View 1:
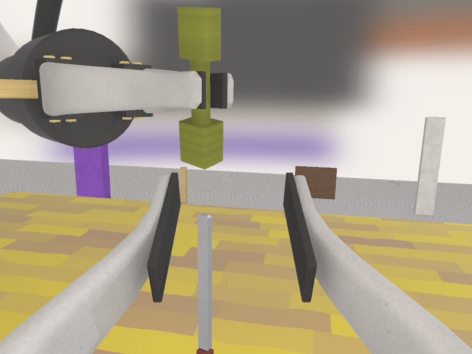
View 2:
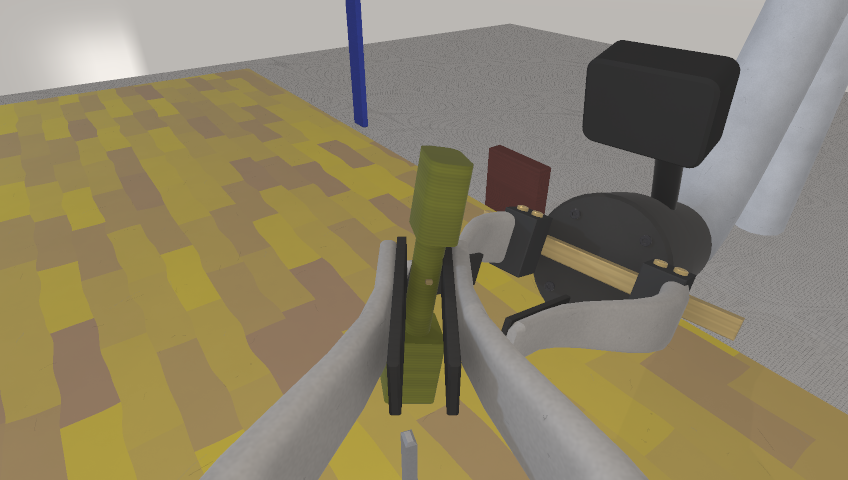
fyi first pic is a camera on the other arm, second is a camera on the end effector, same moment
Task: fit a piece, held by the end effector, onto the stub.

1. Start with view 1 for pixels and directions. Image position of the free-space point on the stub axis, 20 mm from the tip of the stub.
(204, 166)

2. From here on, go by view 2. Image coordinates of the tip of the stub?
(408, 436)

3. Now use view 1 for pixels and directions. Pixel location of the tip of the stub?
(204, 214)

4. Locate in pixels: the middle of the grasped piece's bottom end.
(201, 160)

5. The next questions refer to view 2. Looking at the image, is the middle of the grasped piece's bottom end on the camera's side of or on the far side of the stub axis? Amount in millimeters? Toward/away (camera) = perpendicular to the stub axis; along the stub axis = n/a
Camera's side, 2.2 mm

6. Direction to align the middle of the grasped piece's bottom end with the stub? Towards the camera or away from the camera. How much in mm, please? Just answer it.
Away, 2.2 mm

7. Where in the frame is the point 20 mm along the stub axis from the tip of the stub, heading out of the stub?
(407, 384)

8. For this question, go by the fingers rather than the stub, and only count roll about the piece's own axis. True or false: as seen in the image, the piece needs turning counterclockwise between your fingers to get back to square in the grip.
False

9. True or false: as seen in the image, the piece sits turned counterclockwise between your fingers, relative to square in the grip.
True

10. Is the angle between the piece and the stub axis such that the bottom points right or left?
Left

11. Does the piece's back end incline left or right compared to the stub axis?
Right

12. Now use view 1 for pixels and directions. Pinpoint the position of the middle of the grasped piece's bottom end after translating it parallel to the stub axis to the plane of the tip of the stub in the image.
(202, 213)

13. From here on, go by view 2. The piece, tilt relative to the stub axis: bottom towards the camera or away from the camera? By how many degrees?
Towards, 10 deg

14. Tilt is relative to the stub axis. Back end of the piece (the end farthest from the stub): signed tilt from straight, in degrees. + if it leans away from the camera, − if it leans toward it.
10°

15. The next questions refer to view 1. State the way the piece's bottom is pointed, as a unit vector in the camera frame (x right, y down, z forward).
[-0.02, 0.90, 0.44]

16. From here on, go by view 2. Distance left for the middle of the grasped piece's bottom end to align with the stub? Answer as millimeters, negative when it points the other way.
-0.5

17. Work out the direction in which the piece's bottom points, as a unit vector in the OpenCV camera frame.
[-0.16, 0.92, 0.37]

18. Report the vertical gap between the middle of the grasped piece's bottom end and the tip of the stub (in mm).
22.1 mm

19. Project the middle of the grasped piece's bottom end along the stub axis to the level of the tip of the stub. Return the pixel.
(406, 443)

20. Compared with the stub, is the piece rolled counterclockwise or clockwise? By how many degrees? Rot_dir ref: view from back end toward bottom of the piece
Clockwise, 9 deg

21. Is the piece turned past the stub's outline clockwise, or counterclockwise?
clockwise

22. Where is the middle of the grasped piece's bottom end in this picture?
(405, 385)

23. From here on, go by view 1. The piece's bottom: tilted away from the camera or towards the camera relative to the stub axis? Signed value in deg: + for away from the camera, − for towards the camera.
14

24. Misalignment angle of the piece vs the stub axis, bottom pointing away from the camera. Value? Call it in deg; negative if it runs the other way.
14
